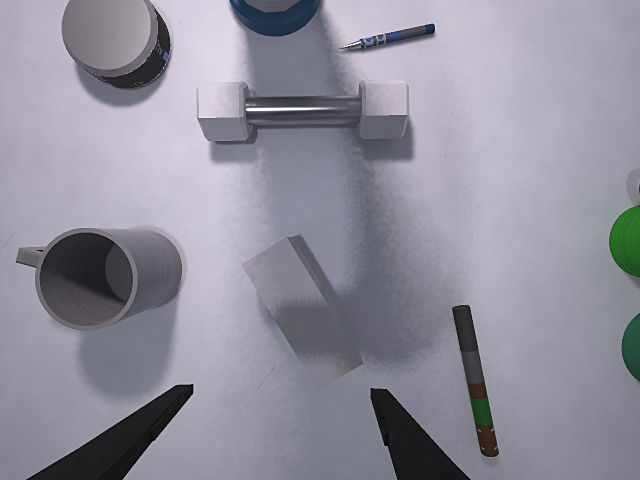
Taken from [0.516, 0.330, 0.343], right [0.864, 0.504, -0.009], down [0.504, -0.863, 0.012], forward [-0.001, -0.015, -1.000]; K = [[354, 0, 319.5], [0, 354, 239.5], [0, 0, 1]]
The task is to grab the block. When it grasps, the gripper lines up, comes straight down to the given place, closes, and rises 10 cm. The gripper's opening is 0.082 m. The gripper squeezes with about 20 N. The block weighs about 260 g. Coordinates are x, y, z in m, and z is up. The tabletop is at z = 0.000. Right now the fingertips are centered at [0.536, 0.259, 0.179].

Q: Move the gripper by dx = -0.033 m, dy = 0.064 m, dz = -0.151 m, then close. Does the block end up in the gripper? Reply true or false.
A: false

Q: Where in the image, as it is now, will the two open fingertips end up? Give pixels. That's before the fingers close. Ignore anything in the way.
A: [259, 235] and [352, 236]

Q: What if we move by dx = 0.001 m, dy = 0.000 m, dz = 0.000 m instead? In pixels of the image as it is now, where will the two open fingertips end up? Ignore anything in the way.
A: [195, 389] and [371, 392]

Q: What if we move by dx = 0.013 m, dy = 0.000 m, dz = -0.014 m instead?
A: [226, 389] and [389, 393]
